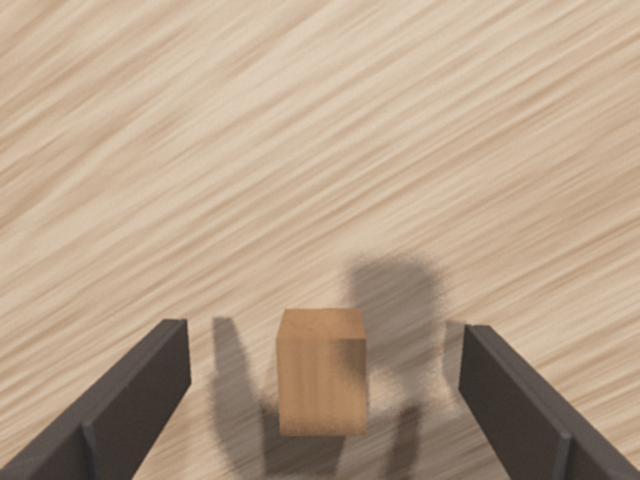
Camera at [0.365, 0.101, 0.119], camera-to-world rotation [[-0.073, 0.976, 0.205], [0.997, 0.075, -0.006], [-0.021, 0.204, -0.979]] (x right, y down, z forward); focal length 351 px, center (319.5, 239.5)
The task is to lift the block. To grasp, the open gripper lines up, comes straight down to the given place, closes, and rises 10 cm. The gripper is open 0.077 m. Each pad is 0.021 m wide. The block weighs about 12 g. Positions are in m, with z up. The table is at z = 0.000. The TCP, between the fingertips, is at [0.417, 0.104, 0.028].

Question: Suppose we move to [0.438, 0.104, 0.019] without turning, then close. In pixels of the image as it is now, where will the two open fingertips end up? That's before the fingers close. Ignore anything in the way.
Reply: [200, 396] and [439, 402]

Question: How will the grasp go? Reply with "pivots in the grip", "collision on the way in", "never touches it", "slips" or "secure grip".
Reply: secure grip

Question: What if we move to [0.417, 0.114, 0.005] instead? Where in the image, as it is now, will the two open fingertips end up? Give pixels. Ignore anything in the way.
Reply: [244, 320] and [466, 324]

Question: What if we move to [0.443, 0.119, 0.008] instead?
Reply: [253, 393] and [470, 398]

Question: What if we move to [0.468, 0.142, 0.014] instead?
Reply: [313, 471] and [533, 477]
